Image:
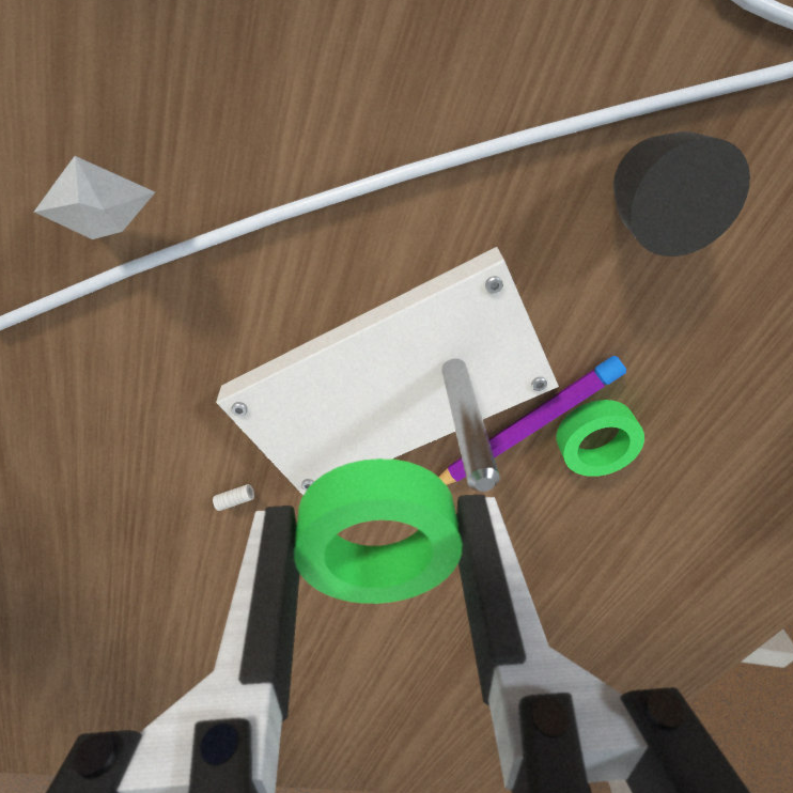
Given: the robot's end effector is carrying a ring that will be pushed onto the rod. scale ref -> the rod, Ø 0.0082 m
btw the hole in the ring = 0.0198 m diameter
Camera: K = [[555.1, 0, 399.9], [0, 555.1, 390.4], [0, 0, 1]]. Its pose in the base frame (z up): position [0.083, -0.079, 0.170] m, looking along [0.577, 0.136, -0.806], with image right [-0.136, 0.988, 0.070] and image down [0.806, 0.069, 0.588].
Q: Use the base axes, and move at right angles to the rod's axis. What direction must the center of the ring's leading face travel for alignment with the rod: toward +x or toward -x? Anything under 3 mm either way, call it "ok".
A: +x
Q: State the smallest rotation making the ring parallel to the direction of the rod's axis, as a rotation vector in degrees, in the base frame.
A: [0, -1, 0]
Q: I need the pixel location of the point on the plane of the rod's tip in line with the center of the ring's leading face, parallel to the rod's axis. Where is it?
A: (373, 438)
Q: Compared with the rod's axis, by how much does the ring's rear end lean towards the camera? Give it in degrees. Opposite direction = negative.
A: -1
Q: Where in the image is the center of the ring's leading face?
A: (376, 513)
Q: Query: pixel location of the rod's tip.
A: (484, 484)
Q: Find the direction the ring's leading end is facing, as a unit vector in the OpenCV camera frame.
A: [-0.07, -0.60, 0.80]
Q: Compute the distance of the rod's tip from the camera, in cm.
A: 14.2 cm
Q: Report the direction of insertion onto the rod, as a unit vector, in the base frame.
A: [0.00, 0.00, -1.00]
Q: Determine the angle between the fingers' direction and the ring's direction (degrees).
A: 0°
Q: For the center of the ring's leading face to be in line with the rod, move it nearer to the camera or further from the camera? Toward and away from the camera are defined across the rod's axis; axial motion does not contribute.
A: Further
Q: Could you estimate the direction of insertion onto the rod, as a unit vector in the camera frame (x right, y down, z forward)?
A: [-0.07, -0.59, 0.81]
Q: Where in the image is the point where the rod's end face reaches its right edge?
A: (494, 483)
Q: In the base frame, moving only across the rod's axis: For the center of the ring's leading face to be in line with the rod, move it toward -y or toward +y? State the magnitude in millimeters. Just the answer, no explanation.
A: +y, 29 mm
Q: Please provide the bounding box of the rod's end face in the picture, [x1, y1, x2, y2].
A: [474, 477, 494, 491]
